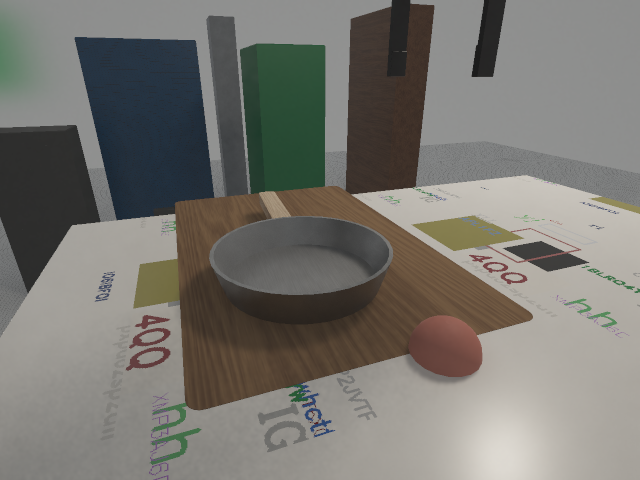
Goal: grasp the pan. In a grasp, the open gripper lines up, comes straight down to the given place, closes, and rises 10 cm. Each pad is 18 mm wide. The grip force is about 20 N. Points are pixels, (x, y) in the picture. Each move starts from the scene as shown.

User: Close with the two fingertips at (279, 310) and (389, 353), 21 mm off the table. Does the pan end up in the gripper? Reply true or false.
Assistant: false

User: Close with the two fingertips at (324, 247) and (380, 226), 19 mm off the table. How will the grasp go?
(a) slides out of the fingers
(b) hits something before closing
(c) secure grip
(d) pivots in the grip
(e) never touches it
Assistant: d
